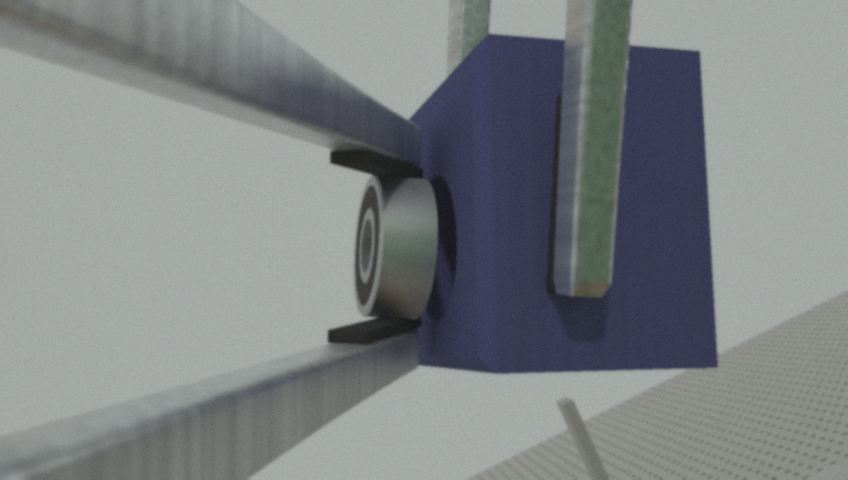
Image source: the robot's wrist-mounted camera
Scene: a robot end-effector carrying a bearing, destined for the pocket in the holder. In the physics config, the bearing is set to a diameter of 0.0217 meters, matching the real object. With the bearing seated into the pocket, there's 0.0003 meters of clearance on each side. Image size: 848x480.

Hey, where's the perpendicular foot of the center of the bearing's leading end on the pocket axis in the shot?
[418, 248]
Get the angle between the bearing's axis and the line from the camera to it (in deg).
76°
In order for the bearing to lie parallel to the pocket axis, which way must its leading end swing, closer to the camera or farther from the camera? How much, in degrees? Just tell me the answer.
0°
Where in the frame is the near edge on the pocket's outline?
[456, 248]
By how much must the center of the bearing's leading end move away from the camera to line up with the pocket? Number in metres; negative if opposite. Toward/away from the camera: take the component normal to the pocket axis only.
0.0001
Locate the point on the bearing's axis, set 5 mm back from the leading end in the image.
[386, 246]
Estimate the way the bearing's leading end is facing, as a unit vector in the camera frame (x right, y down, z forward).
[0.96, 0.07, 0.25]
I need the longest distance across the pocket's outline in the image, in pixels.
142 px
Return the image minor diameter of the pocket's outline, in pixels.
38 px
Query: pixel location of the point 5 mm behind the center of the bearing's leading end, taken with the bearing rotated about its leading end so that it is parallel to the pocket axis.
[386, 248]
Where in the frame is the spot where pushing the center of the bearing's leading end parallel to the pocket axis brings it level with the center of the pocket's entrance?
[435, 249]
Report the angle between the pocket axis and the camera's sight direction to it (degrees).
75°
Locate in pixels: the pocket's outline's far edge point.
[417, 248]
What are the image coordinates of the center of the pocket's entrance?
[435, 248]
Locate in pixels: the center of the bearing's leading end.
[418, 249]
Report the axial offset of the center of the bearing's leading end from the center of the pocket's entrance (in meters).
0.0028 m
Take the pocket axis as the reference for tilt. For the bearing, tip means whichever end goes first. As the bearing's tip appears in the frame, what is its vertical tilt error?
Tip tilted down
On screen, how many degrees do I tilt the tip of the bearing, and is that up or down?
3°, up
